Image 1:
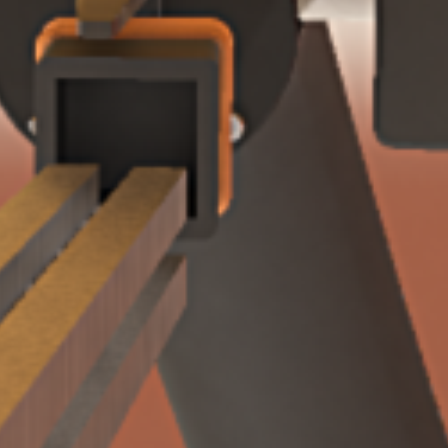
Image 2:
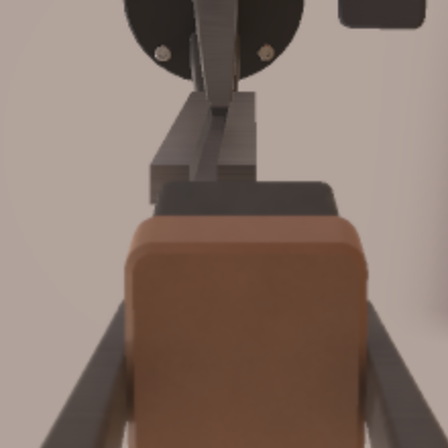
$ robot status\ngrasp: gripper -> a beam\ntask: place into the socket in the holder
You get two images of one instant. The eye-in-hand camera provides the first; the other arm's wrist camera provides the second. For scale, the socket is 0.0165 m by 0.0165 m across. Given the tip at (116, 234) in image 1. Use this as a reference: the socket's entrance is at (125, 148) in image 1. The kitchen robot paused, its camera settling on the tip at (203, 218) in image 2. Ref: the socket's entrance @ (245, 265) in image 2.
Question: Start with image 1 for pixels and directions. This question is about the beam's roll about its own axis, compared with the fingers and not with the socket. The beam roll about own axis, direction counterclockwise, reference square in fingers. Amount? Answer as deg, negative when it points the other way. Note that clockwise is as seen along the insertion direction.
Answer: 0
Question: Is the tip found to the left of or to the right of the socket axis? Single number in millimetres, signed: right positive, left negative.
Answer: +0.1
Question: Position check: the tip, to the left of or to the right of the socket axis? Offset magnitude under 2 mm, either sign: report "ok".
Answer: ok
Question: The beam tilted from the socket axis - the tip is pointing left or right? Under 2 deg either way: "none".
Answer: right
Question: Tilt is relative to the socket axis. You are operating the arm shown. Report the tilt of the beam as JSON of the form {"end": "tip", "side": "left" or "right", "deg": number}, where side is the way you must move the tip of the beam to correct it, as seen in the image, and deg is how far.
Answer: {"end": "tip", "side": "left", "deg": 5}
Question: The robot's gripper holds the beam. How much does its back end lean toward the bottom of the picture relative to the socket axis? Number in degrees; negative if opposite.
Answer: 0
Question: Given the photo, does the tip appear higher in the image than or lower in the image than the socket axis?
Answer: lower
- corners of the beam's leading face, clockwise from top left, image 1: (48, 164), (187, 168), (185, 304), (48, 299)
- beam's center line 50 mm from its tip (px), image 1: (39, 334)
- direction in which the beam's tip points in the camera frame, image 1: [0.25, -0.14, 0.96]
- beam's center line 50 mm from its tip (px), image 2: (213, 170)
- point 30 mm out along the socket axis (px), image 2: (245, 205)
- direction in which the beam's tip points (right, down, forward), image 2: [-0.02, 0.12, -0.99]
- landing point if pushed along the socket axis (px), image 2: (197, 265)
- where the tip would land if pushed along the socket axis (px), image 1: (125, 198)
